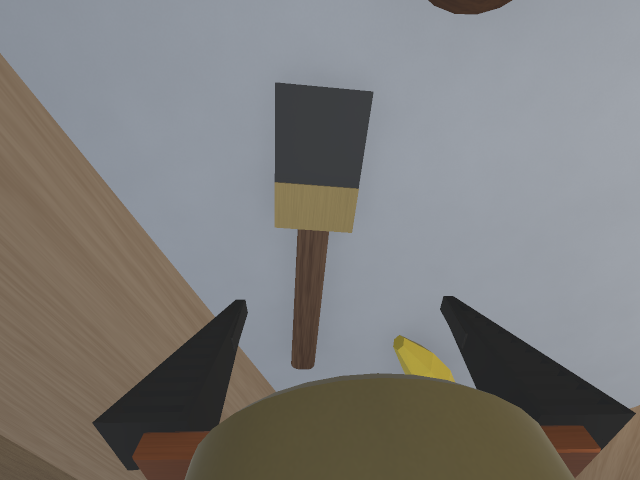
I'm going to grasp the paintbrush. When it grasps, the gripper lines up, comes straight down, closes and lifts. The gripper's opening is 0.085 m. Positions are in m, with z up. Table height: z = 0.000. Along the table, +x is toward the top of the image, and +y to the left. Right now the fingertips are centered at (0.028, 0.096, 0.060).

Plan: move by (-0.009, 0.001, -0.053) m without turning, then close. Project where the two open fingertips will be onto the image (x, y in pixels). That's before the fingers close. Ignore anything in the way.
(265, 258) and (402, 255)

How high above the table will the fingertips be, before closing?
0.007 m

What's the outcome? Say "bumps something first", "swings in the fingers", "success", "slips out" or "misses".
success

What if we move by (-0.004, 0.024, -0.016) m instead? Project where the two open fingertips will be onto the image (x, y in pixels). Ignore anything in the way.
(206, 290) and (378, 287)

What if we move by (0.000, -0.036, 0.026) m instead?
(332, 356) and (571, 351)

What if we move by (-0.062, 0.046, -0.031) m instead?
(197, 346) and (330, 343)

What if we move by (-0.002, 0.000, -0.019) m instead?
(255, 283) and (425, 280)

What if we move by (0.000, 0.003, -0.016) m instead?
(247, 282) and (421, 279)

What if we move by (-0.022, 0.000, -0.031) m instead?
(263, 297) and (412, 295)

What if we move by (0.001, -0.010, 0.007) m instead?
(267, 315) and (472, 312)

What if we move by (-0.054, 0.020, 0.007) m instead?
(218, 395) and (385, 392)
